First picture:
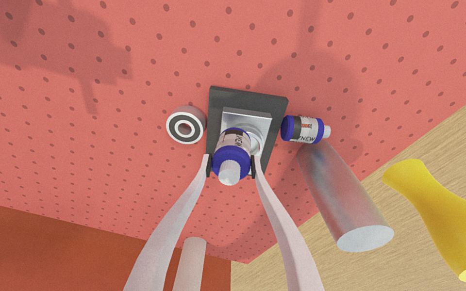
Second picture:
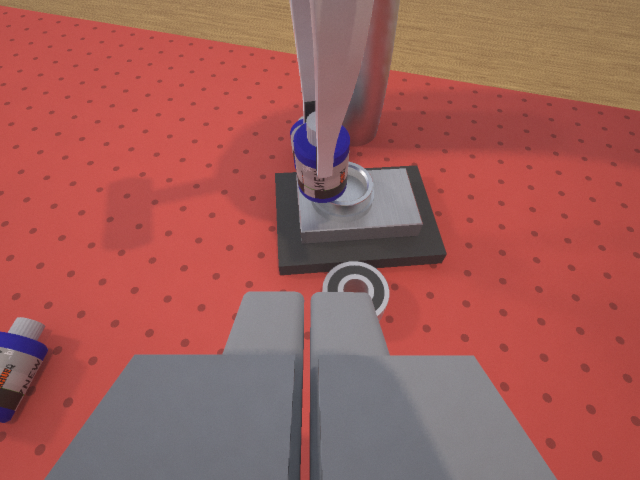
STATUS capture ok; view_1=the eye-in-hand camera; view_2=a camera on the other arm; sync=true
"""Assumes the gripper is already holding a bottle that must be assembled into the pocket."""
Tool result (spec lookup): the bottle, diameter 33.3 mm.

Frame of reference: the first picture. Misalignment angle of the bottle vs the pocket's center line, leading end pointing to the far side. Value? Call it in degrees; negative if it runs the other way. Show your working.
If it were straight, the bottle would be seen about 33° from end-on
It's seen about 30° from end-on
Its back end leans 33 - 30 = 3° to the near side, so its leading end points to the far side
Answer: 3
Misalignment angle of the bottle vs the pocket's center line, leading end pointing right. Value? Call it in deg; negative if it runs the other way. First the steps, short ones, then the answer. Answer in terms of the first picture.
Leading end at [234, 140]
50 mm back along its center line: [229, 171]
If it were straight, that would be at [234, 174]
The difference has a component of 4.2 px left
At about 1.23 px/mm, that's 4.2 / 1.23 = 3.4 mm
Its back end leans asin(3.4 / 50) = 4° that way, so its leading end points right
Answer: 4
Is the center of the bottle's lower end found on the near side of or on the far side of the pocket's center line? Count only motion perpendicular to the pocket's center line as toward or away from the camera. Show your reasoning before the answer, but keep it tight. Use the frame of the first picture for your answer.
The first picture: leading end at [234, 140], pocket at [244, 148]
The second picture: leading end at [322, 184], pocket at [343, 182]
Let g be the gap along the axis, d the offset away from the first picture's camera, and s the offset to the right in the first picture
s ≈ -10.0 mm
In the first picture it looks -8.4 mm out along the axis: 0.58 g + 0.81 d + 0.03 s = -8.4
In the second picture it looks -14.1 mm across the axis (right is positive): 0.93 d - 0.38 s = -14.1
Solving: g = 12.9 mm, d = -19.2 mm
Answer: Near side
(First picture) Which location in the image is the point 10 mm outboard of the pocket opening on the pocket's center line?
[244, 153]
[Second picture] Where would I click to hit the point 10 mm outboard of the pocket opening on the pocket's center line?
[344, 172]
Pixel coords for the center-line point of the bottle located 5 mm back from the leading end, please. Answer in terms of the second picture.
[322, 180]
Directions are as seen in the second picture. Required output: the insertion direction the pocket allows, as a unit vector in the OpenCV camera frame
[-0.02, 0.55, 0.83]
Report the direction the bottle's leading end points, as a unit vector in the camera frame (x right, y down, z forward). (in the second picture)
[0.02, 0.48, 0.87]
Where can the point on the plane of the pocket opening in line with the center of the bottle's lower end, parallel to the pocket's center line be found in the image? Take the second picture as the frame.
[322, 197]
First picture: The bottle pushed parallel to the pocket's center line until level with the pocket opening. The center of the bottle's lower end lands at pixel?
[235, 134]
